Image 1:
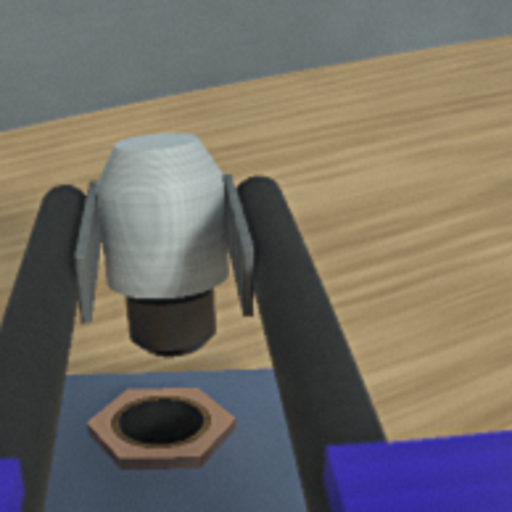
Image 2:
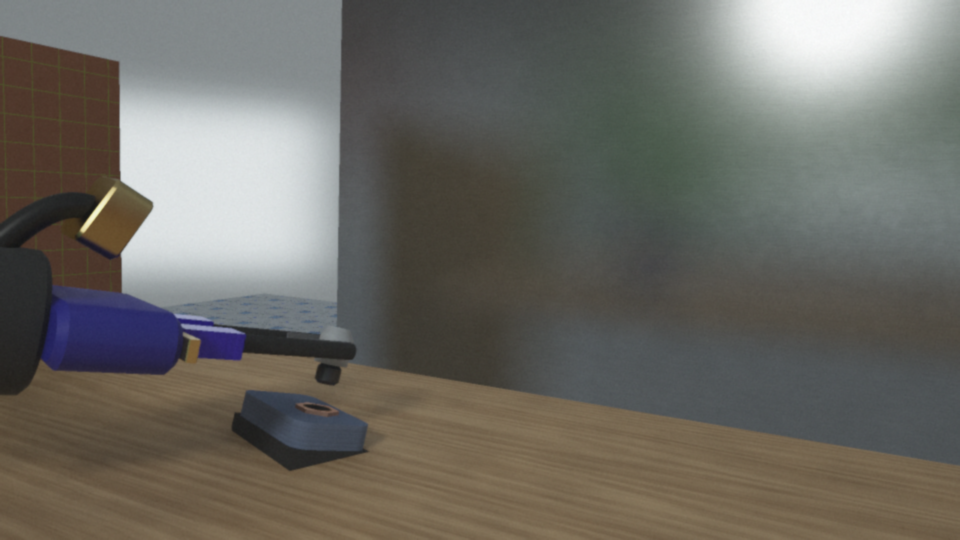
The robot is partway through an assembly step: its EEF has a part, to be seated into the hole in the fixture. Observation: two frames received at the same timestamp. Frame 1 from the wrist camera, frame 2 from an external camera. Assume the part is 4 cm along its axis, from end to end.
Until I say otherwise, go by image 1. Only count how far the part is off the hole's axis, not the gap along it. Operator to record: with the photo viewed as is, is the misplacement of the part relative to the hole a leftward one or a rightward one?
Rightward

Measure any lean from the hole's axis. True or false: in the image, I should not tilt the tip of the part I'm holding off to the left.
False

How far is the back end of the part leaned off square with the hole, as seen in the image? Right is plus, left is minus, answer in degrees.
-2.4°

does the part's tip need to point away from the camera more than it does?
yes

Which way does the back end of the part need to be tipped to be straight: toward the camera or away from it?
The back end needs to be tipped toward the camera.

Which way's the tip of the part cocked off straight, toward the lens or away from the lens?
Toward
